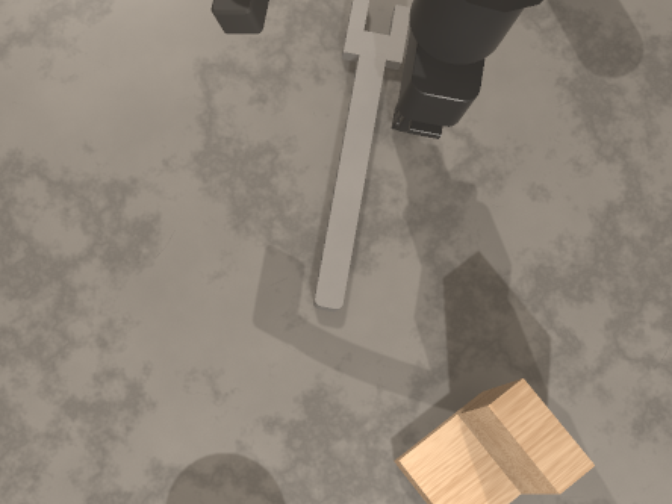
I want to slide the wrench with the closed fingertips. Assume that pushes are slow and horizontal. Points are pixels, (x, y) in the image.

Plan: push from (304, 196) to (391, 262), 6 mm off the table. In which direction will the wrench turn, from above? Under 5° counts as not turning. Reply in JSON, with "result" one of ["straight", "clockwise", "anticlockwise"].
{"result": "anticlockwise"}
